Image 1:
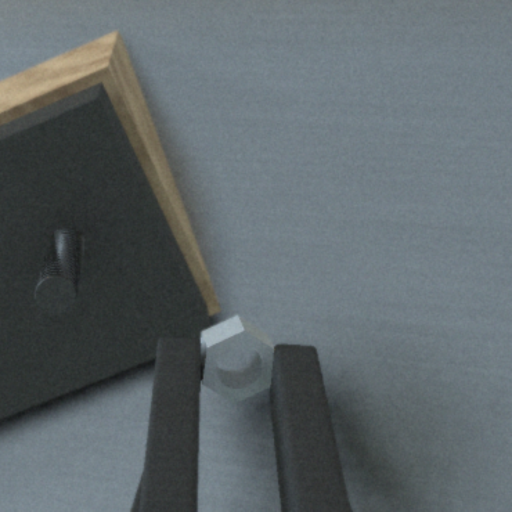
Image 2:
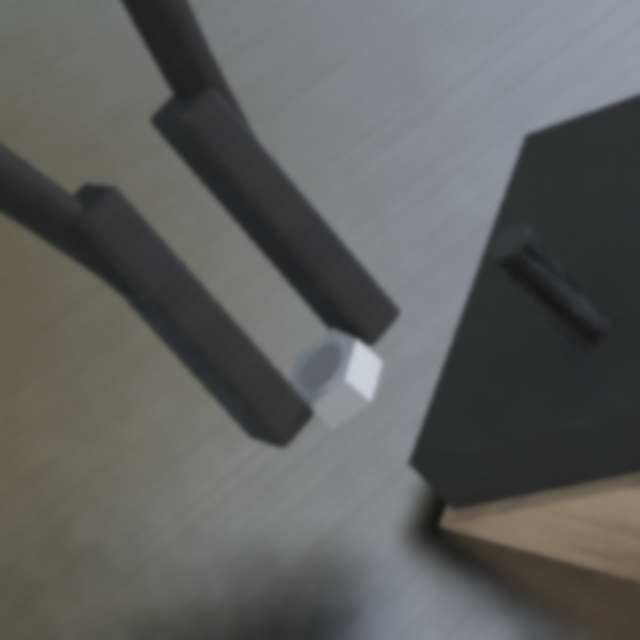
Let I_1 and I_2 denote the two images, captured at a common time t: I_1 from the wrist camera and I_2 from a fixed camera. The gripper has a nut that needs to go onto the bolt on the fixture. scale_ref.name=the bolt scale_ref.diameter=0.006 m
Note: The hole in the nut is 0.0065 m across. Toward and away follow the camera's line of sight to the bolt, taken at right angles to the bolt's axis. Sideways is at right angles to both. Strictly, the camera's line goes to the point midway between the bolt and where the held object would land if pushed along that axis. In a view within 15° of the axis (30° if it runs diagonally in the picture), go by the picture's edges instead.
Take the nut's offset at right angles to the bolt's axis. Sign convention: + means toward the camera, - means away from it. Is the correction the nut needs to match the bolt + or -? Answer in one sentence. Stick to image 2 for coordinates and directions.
The correction is -.

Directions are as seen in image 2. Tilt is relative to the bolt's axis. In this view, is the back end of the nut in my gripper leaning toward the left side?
Yes

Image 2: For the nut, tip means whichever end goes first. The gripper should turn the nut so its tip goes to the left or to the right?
So the tip goes to the left.

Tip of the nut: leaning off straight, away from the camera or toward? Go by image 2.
Away

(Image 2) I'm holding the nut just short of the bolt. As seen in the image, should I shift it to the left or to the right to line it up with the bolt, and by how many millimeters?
To the right, 26.2 mm

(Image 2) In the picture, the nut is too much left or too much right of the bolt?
Too much left
